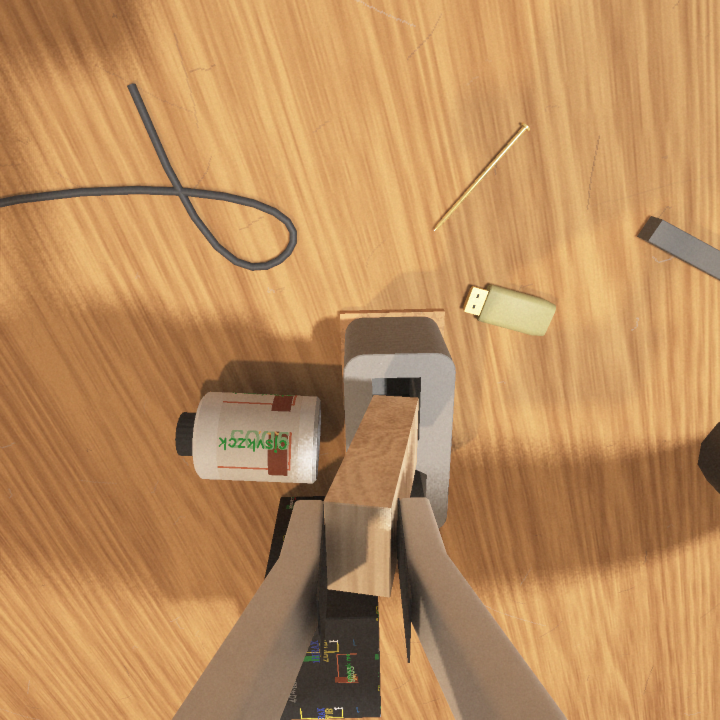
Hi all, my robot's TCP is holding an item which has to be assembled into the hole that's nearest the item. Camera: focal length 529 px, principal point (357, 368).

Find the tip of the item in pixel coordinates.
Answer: (395, 428)
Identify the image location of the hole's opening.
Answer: (396, 410)
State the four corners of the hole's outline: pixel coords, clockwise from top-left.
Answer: (372, 378), (421, 377), (419, 440), (372, 441)
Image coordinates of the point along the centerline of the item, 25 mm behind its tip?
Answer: (387, 454)
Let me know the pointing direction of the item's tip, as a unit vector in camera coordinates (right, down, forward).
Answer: [0.20, -0.31, 0.93]
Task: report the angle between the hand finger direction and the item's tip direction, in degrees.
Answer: 13
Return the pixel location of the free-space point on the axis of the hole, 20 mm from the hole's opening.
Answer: (399, 432)
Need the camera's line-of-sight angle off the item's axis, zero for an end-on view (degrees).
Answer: 26
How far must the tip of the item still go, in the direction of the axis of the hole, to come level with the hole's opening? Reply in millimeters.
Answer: 15.0 mm
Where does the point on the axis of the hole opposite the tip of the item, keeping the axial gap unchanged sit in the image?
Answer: (398, 426)
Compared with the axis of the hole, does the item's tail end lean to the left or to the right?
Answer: left
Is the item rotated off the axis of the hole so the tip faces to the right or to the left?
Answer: right
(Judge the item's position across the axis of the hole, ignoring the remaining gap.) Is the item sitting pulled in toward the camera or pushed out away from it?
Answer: Pushed out away from the camera, 0.9 mm.
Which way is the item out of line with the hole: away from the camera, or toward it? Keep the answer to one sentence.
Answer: It is out of line away from the camera.
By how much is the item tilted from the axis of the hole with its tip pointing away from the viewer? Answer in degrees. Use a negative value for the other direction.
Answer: 8
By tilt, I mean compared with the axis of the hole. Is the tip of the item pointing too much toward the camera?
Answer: No
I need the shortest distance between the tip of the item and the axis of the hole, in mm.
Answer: 1.8
